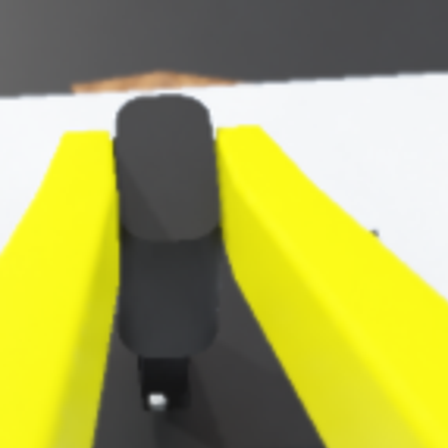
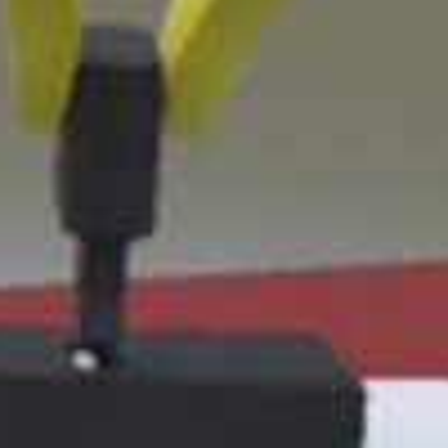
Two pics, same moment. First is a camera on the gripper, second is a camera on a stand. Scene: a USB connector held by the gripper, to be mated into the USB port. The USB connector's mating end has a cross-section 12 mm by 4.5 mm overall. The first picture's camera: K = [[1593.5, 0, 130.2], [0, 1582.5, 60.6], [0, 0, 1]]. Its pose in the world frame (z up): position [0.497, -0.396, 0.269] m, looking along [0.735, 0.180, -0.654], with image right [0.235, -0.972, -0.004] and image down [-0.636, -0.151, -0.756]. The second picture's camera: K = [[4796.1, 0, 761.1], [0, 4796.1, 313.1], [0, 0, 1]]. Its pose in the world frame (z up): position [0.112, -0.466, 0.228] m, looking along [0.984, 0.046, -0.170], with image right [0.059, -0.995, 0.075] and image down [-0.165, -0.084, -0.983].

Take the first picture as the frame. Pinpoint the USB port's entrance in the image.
x=162, y=362
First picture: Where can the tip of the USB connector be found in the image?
x=162, y=346
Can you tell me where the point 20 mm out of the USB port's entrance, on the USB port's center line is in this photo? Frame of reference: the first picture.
x=163, y=234
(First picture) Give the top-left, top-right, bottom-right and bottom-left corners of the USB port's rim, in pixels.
x=133, y=318, x=179, y=315, x=192, y=408, x=143, y=411
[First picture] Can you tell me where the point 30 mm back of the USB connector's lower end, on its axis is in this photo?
x=166, y=168
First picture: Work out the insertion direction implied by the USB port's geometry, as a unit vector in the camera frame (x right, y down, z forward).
[0.00, 0.76, 0.65]
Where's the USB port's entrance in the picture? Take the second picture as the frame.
x=95, y=355
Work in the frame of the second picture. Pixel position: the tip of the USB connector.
x=97, y=328
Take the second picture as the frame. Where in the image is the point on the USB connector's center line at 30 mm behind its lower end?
x=113, y=49
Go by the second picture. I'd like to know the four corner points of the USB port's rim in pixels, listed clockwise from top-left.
x=63, y=342, x=112, y=344, x=127, y=367, x=77, y=366
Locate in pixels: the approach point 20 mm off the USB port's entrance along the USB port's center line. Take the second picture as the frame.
x=105, y=166
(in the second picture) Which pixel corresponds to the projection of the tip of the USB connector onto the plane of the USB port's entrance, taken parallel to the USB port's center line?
x=95, y=355
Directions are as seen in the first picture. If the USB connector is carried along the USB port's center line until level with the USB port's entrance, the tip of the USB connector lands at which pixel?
x=162, y=363
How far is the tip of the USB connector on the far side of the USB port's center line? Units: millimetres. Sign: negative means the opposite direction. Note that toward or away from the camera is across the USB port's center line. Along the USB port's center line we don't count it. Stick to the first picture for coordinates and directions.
-0.3
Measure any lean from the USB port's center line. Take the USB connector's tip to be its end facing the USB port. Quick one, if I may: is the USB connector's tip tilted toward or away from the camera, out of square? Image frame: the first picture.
Away
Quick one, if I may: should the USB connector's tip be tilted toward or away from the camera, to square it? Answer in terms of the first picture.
Toward
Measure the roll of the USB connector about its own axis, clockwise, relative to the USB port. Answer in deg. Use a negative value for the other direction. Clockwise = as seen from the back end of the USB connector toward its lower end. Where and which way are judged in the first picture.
+2
